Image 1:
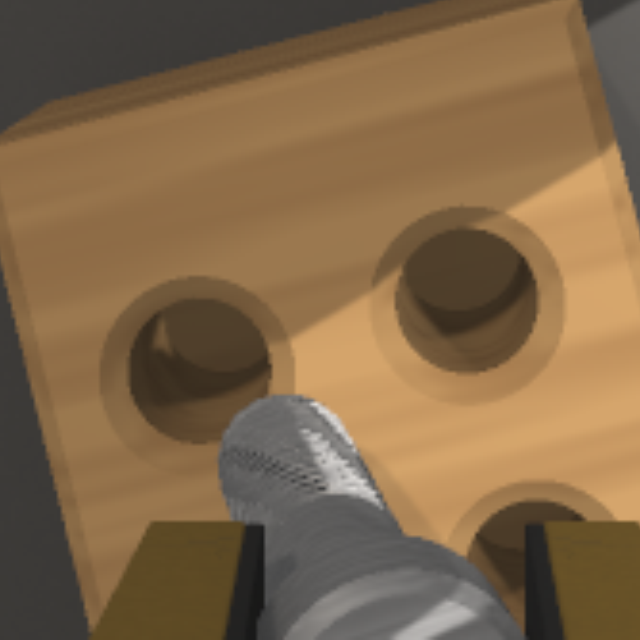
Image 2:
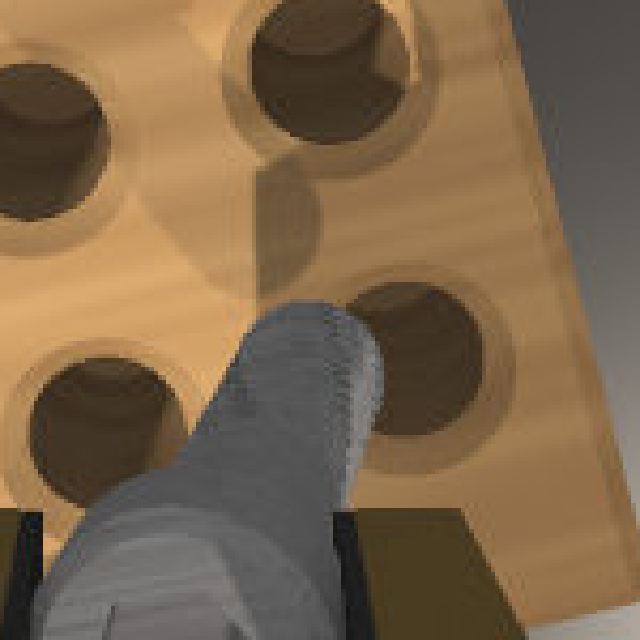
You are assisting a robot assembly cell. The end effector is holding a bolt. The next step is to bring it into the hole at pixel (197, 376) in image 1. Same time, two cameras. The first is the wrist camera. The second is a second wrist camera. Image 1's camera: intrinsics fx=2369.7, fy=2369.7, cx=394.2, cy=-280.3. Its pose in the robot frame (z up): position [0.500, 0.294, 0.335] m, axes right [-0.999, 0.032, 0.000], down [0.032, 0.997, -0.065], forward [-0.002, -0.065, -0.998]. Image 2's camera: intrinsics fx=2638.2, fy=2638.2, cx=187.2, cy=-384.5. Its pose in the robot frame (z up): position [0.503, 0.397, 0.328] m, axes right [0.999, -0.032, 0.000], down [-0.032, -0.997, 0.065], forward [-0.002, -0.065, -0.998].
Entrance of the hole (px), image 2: (407, 369)
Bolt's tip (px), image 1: (283, 459)
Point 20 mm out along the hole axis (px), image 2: (434, 482)
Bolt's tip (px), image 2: (311, 372)
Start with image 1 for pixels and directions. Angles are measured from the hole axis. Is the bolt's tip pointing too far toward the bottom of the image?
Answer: No
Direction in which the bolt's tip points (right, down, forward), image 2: [0.18, -0.02, 0.98]
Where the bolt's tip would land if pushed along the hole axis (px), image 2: (304, 317)
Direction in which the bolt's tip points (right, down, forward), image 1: [-0.18, 0.02, 0.98]
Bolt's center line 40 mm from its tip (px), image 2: (206, 610)
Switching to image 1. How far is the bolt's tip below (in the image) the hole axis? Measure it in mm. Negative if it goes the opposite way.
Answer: +3.7
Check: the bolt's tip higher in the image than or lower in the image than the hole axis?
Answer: Lower
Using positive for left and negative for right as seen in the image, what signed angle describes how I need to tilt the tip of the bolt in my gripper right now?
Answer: -10°
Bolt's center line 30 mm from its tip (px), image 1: (349, 603)
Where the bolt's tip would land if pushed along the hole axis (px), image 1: (290, 424)
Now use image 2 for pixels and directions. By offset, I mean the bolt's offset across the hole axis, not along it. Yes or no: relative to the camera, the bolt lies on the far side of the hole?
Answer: No
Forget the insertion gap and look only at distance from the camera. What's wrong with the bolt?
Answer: Too close to the camera.
